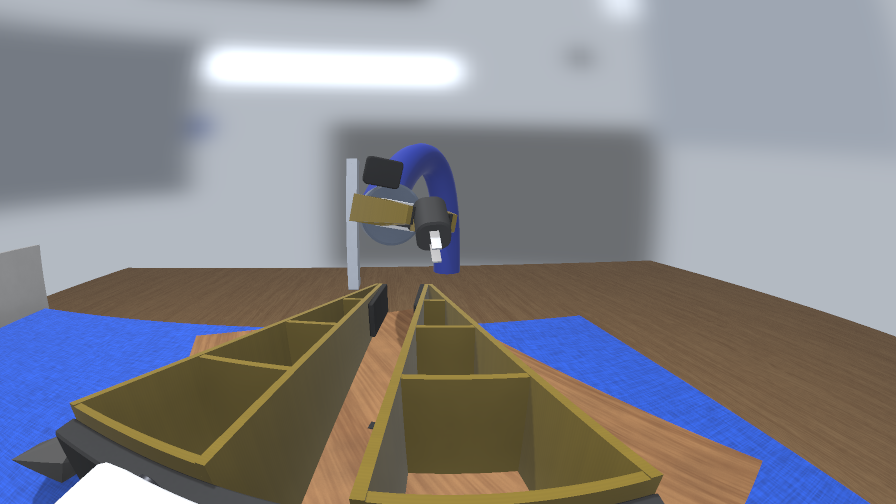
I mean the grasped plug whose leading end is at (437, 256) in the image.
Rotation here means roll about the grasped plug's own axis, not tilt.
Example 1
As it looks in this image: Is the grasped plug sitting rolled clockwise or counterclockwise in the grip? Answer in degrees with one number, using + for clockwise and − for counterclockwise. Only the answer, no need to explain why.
-19

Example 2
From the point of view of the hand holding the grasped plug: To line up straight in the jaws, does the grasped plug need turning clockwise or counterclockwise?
counterclockwise

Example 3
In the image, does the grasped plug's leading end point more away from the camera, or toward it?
toward

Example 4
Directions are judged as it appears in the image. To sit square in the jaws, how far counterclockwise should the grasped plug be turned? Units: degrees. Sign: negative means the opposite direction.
-19
